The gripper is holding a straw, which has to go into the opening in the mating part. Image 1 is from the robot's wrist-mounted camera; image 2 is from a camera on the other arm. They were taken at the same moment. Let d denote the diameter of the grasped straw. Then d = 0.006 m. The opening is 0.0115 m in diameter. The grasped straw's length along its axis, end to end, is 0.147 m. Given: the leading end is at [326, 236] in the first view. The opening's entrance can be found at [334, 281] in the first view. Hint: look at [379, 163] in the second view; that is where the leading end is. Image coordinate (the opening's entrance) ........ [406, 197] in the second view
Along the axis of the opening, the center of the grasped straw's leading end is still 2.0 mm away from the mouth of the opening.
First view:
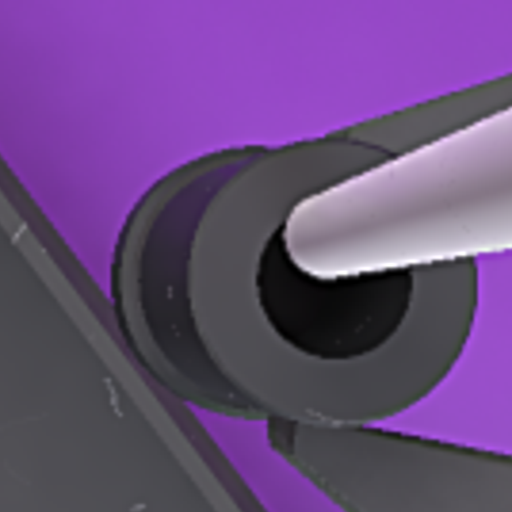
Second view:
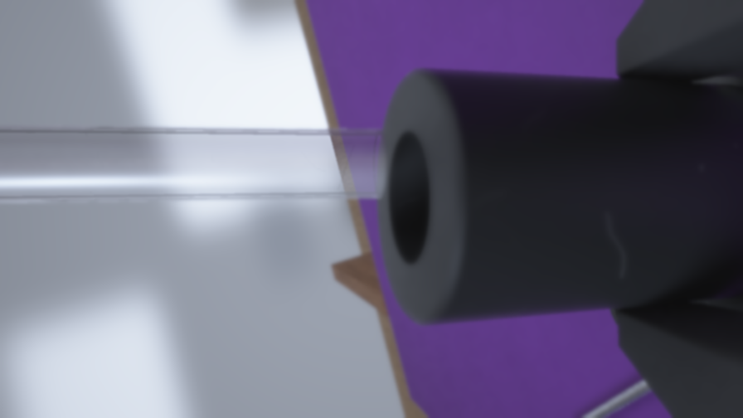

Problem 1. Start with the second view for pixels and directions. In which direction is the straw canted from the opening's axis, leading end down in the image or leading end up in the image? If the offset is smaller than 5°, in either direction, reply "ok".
ok

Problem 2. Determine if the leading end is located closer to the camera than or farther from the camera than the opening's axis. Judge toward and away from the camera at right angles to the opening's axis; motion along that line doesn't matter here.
Farther

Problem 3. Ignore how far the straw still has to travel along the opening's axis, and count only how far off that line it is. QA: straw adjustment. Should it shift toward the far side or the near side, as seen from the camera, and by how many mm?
Near side, 2 mm

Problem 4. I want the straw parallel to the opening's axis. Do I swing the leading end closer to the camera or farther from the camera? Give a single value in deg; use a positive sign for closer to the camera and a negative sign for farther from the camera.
-4.0

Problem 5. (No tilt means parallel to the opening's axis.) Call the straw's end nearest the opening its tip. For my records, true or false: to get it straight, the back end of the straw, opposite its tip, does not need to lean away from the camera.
True
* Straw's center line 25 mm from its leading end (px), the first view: [384, 218]
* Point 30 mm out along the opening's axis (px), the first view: [441, 280]
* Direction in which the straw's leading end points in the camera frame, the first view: [0.09, 0.12, 0.99]
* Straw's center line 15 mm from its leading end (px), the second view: [201, 164]
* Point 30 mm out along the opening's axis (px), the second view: [1, 205]
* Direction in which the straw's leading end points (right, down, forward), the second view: [0.99, -0.02, 0.17]
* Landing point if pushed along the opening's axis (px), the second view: [400, 163]
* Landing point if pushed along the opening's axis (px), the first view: [320, 236]
